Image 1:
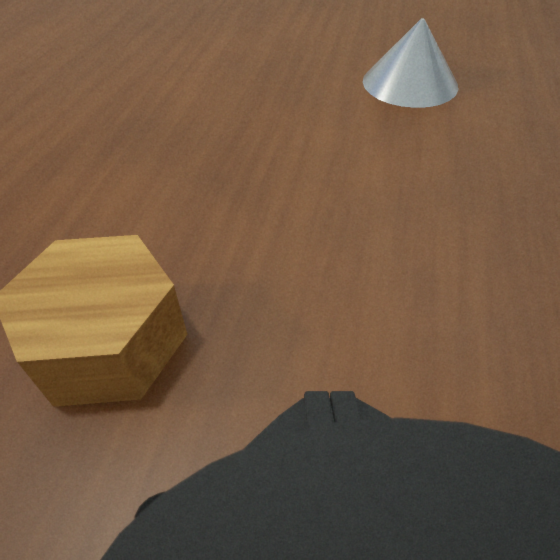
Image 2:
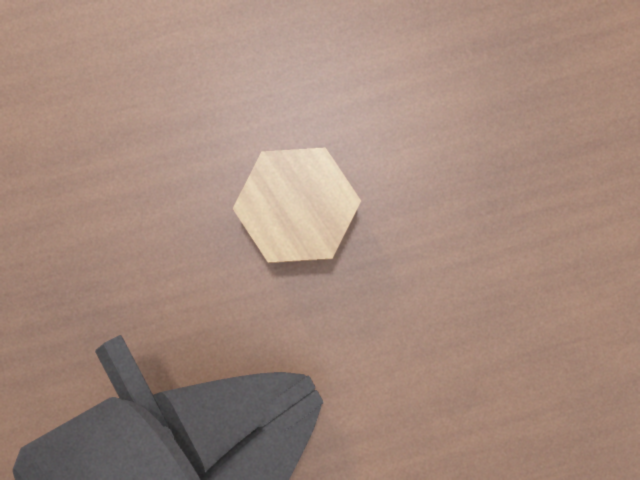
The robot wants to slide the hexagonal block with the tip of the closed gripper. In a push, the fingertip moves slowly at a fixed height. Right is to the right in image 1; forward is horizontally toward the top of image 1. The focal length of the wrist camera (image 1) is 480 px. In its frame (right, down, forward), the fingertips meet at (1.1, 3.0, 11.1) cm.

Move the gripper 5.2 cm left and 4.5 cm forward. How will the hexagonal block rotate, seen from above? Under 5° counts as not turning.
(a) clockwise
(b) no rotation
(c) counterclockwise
c

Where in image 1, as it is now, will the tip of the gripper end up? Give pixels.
(142, 269)

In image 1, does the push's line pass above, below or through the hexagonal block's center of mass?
Above it

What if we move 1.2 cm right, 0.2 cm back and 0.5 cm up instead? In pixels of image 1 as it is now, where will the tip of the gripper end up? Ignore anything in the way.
(385, 408)
